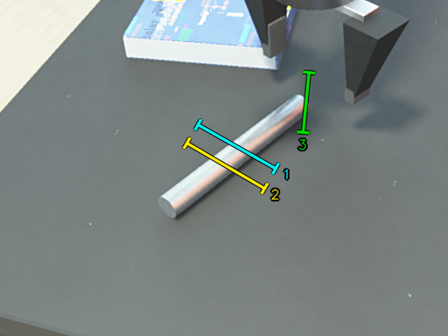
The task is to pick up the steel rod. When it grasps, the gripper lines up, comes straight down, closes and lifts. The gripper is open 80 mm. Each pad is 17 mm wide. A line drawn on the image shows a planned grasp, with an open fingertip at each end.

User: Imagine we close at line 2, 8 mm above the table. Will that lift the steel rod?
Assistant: Yes.
